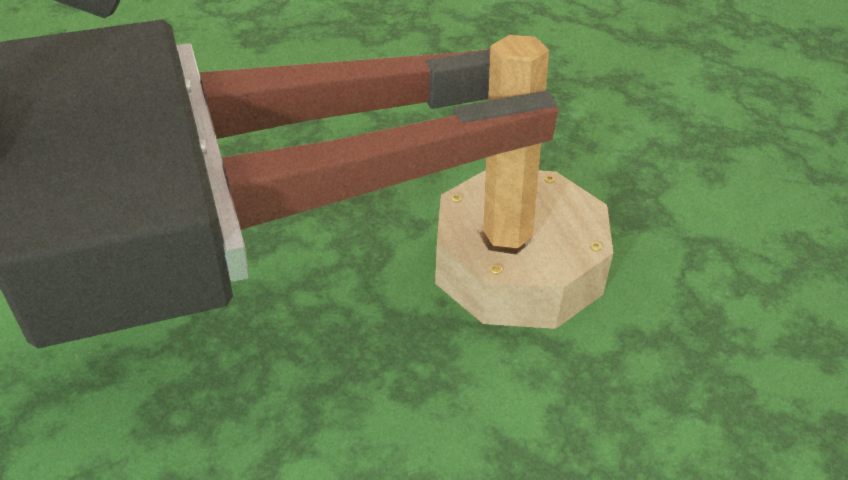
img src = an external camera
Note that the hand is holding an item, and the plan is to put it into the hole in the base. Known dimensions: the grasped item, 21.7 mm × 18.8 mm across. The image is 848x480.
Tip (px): [507, 234]
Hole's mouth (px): [505, 235]
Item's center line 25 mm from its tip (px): [510, 188]
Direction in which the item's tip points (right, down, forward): [0.01, 0.77, 0.63]
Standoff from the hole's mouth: 2 mm
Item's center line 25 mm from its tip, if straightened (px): [513, 191]
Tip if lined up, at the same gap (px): [506, 231]
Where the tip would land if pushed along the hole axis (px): [507, 238]

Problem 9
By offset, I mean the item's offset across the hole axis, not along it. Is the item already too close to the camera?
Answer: Yes

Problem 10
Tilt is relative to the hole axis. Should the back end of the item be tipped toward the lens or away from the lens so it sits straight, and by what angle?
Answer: Toward the lens, 4°

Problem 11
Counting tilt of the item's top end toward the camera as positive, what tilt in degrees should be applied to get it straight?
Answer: 4°

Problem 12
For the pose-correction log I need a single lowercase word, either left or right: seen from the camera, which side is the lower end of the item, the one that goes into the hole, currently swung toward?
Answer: right

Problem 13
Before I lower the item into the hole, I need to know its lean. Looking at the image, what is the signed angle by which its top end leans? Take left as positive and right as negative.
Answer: 3°

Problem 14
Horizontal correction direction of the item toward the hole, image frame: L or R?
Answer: L

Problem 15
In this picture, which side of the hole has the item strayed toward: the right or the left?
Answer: It has strayed toward the right.
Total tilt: 5 degrees
